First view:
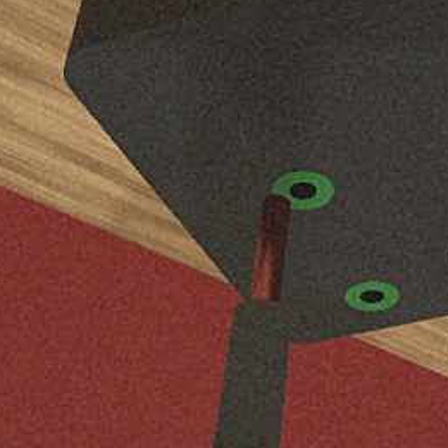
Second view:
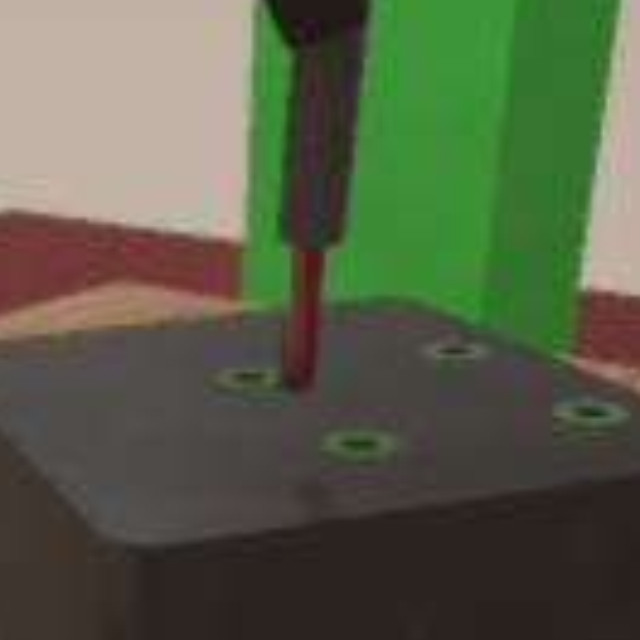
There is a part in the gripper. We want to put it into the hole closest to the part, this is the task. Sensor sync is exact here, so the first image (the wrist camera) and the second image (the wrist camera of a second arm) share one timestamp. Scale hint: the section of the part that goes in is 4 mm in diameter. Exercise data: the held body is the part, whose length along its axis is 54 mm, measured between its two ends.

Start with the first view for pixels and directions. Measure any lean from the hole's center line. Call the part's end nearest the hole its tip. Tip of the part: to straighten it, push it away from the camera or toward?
Away
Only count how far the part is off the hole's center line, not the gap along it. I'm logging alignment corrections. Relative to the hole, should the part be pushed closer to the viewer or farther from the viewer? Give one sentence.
It should be pushed farther from the viewer.
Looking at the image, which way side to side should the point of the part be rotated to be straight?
Left
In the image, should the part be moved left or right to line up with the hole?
Right
